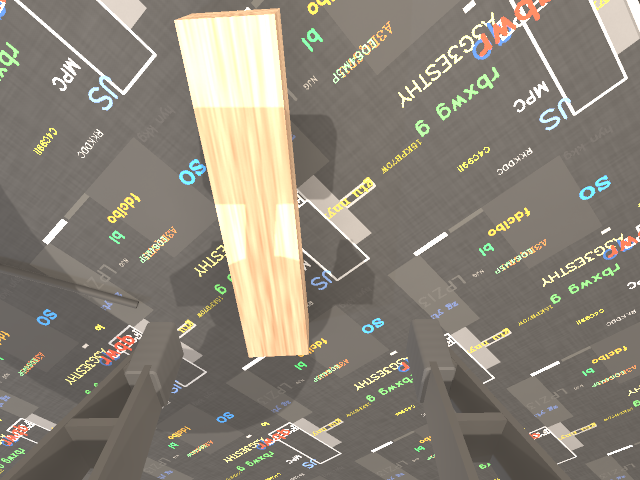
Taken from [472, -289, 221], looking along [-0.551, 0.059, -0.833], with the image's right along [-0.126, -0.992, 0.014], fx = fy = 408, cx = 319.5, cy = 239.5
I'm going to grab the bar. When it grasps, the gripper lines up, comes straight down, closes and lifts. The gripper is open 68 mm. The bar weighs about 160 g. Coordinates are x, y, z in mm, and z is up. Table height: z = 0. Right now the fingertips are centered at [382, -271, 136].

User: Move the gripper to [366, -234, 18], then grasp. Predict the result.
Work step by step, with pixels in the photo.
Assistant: Open fingertips: [181, 207] and [301, 206]
Their height above the table: 18 mm
Way in: clear.
The fingers overlap it by 13 mm from their tips.
Width at the pads: 41 mm
Once gripped, the pads press on it head-on.
Weight: about 160 g
Center of mass: [261, 215], 7 mm horizontally from the middle of where it's gripped
The pads can hold that.
Answer: It's held firmly, and lifts cleanly.

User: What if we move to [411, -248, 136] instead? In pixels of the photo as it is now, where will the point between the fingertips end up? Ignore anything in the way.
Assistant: [188, 270]

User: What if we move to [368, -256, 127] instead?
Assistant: [257, 349]

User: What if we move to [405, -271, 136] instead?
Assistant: [280, 278]

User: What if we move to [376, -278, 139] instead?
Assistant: [321, 356]
